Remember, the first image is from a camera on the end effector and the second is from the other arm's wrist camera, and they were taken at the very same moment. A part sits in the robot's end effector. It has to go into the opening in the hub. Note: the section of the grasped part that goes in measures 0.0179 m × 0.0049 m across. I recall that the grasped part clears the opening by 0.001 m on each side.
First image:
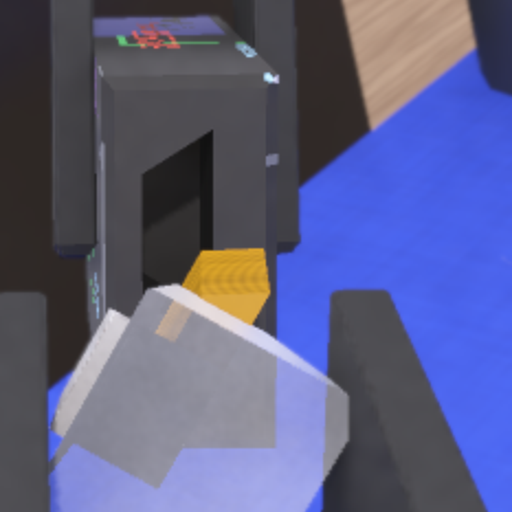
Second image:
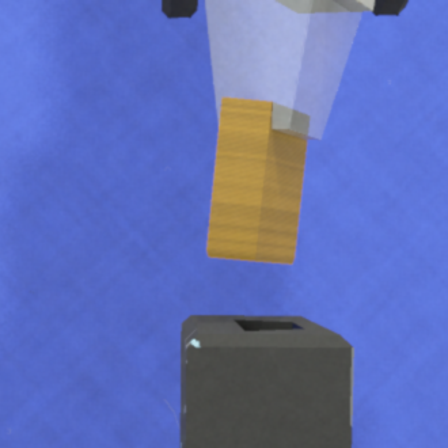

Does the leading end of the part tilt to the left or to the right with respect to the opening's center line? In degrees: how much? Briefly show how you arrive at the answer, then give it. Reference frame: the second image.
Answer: Leading end at (256, 261)
30 mm back along its center line: (283, 8)
If it were straight, that would be at (260, 7)
The difference has a component of 23.0 px to the right
At about 8.54 px/mm, that's 23.0 / 8.54 = 2.7 mm
Its back end leans asin(2.7 / 30) = 5° that way, so its leading end points to the left
Final answer: left, 5°
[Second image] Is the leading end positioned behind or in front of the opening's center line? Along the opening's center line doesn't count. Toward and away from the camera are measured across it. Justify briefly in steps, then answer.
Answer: The second image: leading end at (256, 261), opening at (268, 325)
The first image: leading end at (194, 314), opening at (177, 238)
Let g be the gap along the axis, d the offset away from the second image's camera, and s the offset to the right in the second image
s ≈ -1.5 mm
In the second image it looks 7.7 mm out along the axis: 1.0 g + 0.06 d = 7.7
In the first image it looks 7.3 mm out along the axis: 0.22 g + 0.89 d - 0.4 s = 7.3
Solving: g = 7.4 mm, d = 5.7 mm
Final answer: behind
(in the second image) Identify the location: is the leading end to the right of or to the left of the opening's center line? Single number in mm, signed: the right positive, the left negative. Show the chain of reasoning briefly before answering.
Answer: Leading end at (256, 261), opening at (268, 325)
Gap along the axis ≈ 7.3 mm
Pushed straight in, it lands at (255, 322)
Its miss has a component of 12.6 px to the left
Scale that way ≈ 8.46 px/mm
Offset = 12.6 / 8.46 = 1.5 mm
Final answer: -1.5
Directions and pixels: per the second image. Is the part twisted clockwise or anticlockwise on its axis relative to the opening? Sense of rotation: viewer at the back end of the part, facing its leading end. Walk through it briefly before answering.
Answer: Across its leading end, its midline runs from (239, 259) to (274, 263)
Matched to the opening, that would run from (237, 259) to (275, 263)
So it's rolled about 29° clockwise
Final answer: clockwise
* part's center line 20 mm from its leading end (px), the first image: (192, 373)
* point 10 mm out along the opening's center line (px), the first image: (185, 261)
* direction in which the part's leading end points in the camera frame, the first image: [0.13, -0.14, 0.98]
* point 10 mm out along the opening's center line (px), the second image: (269, 239)
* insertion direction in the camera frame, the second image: [0.00, 1.00, 0.10]
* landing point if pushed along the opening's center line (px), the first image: (187, 295)
